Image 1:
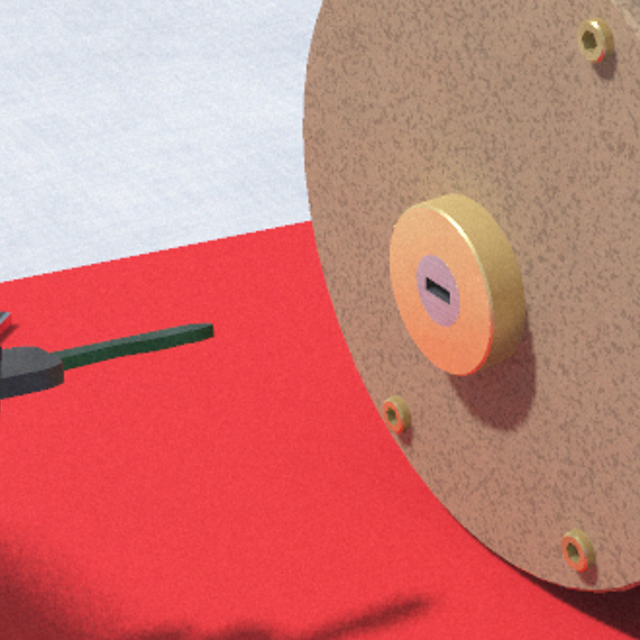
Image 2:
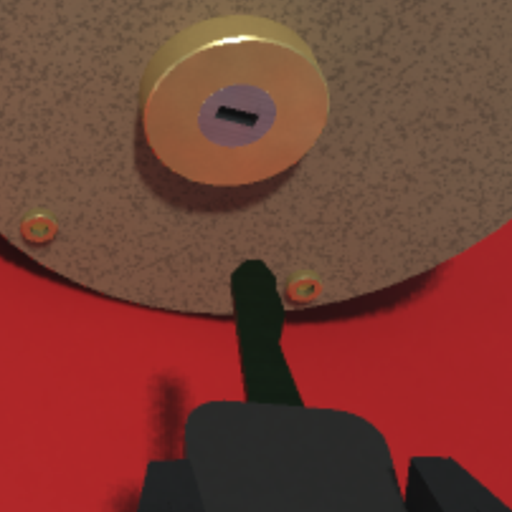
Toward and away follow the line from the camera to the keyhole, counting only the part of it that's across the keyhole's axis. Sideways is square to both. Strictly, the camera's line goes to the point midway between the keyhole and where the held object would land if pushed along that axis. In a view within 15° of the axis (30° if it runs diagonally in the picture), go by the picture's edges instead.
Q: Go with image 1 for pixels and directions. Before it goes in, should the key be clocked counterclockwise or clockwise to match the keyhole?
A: clockwise

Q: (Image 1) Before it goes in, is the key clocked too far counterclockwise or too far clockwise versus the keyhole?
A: counterclockwise

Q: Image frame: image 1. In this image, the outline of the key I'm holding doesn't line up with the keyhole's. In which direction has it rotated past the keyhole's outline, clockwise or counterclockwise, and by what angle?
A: Counterclockwise, 17.5°.

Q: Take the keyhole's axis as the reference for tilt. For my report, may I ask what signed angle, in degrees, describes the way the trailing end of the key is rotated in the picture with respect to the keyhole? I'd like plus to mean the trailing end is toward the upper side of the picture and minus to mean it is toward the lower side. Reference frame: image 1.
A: +6.9°

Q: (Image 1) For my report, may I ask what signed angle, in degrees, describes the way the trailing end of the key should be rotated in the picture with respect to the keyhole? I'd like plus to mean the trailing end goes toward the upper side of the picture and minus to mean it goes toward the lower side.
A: -6.9°

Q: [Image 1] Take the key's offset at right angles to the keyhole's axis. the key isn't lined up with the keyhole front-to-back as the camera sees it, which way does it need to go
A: forward, toward the camera

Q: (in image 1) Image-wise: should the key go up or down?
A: Down

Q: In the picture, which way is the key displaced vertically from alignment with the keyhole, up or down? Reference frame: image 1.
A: Up

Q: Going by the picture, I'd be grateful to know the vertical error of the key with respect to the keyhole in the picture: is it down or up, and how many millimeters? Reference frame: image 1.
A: Up, 6.0 mm

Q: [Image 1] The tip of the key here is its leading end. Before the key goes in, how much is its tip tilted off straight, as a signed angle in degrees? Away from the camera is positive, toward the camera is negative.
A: -5.3°

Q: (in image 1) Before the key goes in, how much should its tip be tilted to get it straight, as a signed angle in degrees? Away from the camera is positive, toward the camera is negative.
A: +5.3°
